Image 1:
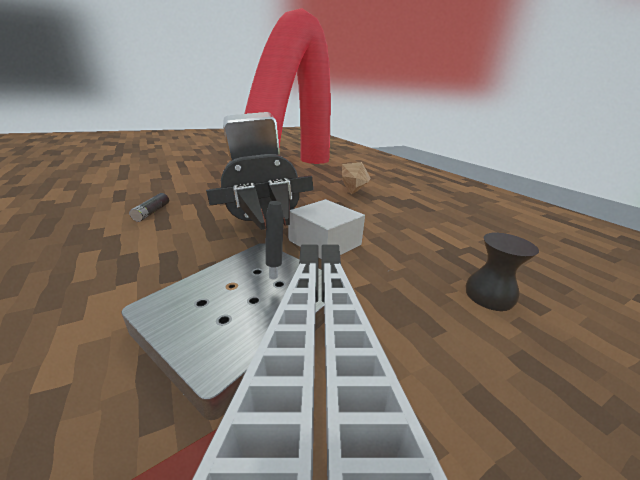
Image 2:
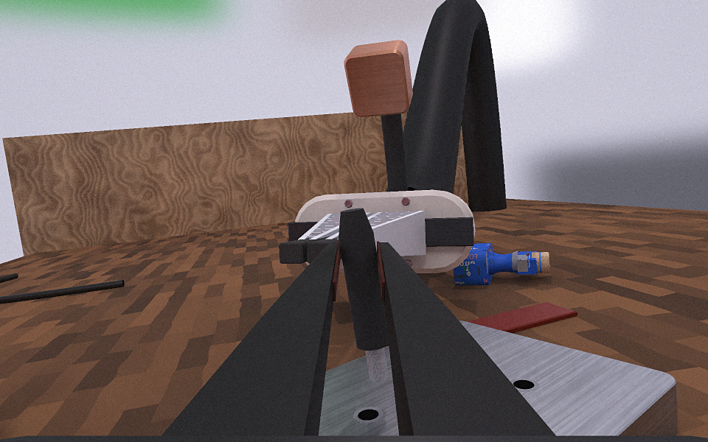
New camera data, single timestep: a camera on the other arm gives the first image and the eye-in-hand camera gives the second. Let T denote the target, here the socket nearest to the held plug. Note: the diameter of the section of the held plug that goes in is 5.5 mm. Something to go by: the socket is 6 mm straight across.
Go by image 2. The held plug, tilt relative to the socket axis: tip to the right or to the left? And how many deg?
right, 3°
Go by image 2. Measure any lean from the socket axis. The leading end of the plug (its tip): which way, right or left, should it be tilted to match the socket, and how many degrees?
Left, 3°
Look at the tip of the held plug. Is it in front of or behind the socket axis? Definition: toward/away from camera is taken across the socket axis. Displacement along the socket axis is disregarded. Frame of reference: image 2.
behind
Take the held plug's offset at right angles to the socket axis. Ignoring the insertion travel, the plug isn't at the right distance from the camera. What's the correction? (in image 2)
Bring it closer to the camera.
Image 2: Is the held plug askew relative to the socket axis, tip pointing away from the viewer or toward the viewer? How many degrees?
0°
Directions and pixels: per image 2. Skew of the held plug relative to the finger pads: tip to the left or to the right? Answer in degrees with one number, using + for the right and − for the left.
9
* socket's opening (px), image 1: (279,284)
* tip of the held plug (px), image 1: (273,277)
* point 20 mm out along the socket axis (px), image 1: (278,258)
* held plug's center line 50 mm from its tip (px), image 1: (275,203)
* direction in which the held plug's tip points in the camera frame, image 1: [-0.09, 0.89, 0.45]
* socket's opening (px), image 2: (368,414)
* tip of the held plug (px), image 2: (379,379)
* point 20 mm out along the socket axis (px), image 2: (361,347)
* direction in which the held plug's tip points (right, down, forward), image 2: [0.16, 0.98, 0.11]
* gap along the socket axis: 8.4 mm
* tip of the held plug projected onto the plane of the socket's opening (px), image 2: (382,406)
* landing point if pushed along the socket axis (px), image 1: (273,288)
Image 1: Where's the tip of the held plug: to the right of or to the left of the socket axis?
left
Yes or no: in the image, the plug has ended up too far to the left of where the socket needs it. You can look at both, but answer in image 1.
Yes
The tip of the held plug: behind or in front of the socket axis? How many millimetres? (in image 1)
in front, 4.1 mm
